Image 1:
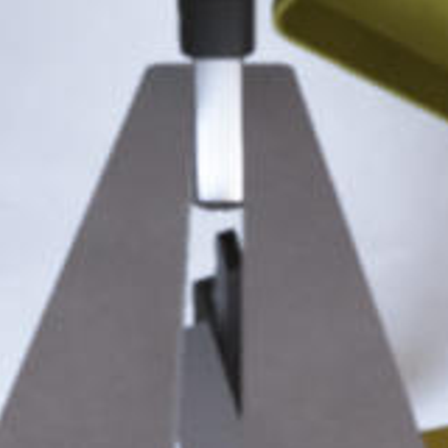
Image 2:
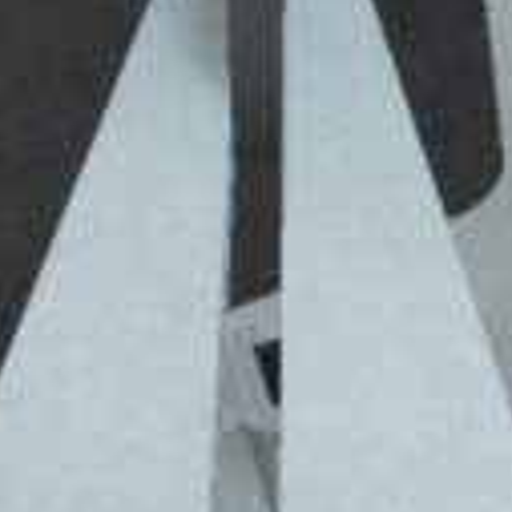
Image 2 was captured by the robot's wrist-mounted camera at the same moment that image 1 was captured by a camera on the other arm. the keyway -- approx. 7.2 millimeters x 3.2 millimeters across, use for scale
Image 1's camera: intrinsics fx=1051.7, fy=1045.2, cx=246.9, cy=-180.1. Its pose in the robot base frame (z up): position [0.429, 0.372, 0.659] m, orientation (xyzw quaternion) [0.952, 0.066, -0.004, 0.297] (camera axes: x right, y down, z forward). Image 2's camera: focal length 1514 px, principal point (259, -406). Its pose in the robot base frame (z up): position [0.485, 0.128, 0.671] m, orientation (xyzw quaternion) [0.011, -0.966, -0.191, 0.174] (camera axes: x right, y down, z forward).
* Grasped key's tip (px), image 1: (227, 235)
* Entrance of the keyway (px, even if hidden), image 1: (221, 171)
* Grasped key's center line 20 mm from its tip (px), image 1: (228, 319)
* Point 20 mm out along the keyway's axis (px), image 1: (223, 264)
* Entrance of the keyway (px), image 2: (277, 371)
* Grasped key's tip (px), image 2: (266, 264)
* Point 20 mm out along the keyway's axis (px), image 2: (274, 228)
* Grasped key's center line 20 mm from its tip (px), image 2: (263, 107)
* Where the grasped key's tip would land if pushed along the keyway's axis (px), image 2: (268, 366)
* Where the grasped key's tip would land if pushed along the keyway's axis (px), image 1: (226, 167)
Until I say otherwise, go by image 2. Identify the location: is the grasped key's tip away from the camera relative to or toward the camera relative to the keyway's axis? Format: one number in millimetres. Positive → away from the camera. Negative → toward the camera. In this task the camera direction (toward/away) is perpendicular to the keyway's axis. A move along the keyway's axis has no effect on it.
+1
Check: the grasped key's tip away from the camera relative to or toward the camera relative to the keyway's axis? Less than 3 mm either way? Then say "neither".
neither
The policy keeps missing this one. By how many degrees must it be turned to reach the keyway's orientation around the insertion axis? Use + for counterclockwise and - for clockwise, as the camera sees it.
19.4°
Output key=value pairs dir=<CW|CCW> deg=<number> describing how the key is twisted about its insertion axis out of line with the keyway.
dir=CW deg=19.4
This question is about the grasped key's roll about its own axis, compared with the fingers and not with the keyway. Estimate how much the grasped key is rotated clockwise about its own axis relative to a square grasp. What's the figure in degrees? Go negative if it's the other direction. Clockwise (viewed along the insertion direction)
+1.4
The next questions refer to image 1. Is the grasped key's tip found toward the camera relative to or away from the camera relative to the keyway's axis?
Away
